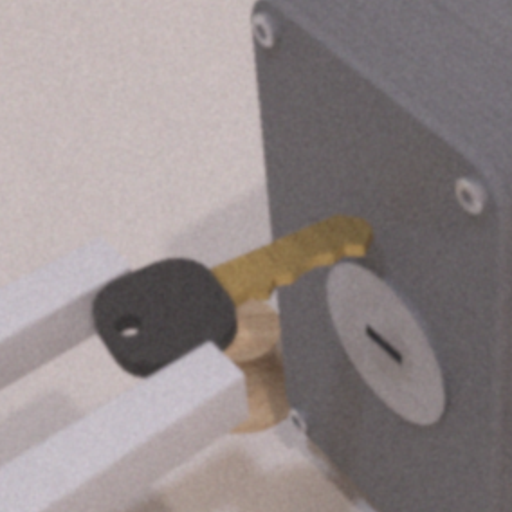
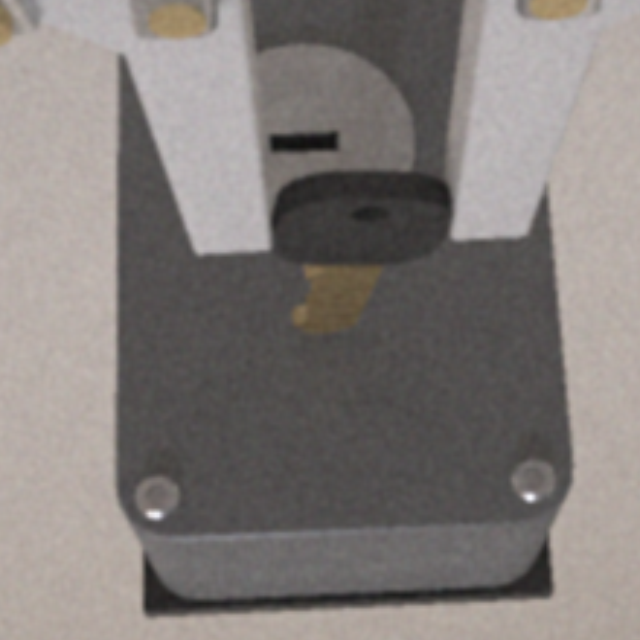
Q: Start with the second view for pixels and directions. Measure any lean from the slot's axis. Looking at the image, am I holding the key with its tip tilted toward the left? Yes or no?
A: Yes
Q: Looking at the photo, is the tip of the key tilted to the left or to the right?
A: To the left.
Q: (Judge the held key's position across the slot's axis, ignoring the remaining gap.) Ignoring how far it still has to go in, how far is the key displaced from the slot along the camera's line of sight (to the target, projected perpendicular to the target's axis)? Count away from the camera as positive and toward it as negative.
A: -27 mm
